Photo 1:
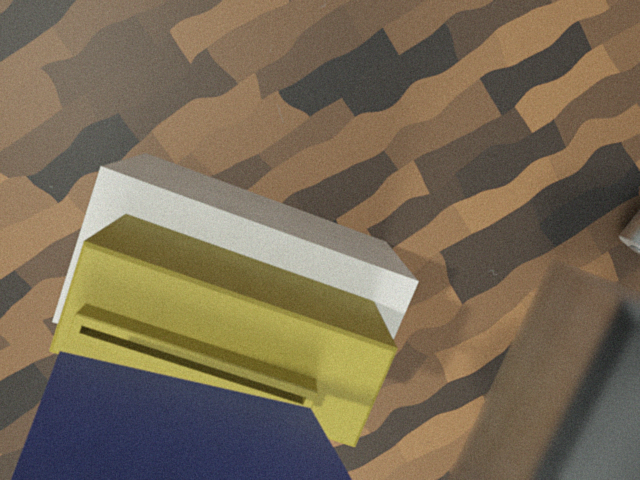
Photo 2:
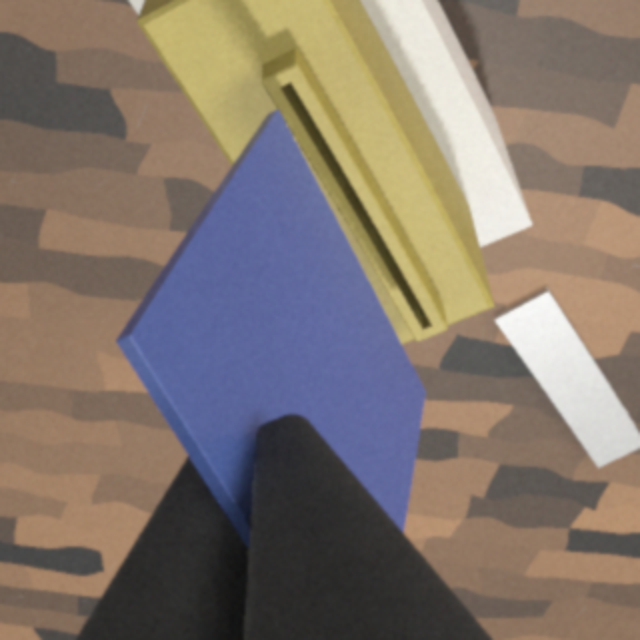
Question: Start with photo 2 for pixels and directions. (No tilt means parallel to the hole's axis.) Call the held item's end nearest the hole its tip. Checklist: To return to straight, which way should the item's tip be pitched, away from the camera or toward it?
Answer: The tip should be pitched 8.5° toward the camera.
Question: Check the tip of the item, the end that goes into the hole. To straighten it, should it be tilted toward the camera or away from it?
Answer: Toward the camera
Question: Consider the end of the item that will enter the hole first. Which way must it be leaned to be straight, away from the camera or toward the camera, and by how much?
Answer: Toward the camera, 8.5°
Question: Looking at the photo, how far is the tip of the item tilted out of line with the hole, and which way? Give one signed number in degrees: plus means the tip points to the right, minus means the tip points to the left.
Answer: 9.1°
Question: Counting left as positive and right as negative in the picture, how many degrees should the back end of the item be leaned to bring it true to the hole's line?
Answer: -9.1°
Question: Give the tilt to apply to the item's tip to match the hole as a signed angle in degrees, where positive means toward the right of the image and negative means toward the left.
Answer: -9.1°
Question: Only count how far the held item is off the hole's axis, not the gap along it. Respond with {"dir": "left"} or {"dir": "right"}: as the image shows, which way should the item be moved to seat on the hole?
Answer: {"dir": "right"}
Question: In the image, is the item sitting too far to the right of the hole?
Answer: No
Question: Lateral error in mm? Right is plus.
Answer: -3 mm
